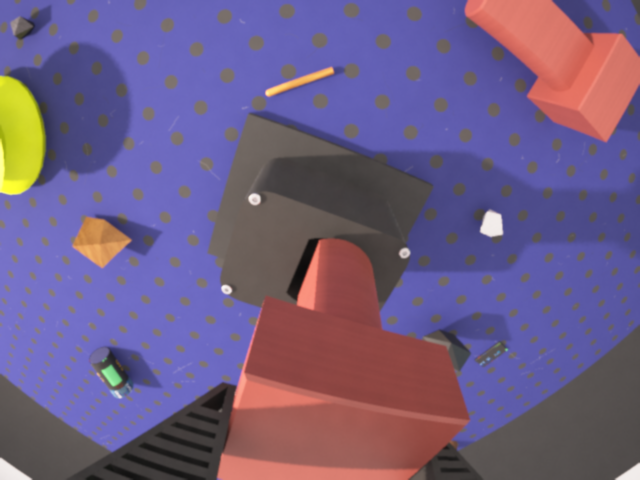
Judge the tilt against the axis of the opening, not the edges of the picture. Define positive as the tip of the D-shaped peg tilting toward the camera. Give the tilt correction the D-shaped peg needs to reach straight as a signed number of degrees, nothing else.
1.8

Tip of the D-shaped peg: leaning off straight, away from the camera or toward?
Away

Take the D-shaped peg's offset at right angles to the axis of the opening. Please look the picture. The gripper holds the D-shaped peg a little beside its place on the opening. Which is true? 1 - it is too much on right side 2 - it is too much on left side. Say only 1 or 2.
1

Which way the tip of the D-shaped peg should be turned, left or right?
It should be turned to the left.

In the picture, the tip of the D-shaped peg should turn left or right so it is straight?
left

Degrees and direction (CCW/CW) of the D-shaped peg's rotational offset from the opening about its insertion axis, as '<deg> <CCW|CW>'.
2.5 CCW

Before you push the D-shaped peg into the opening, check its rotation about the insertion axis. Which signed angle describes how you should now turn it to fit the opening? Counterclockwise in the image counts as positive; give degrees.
-2.5°

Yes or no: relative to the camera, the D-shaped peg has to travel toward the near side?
No

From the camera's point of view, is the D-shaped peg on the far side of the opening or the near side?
The near side

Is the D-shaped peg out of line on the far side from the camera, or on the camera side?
On the camera side, 2.2 mm.
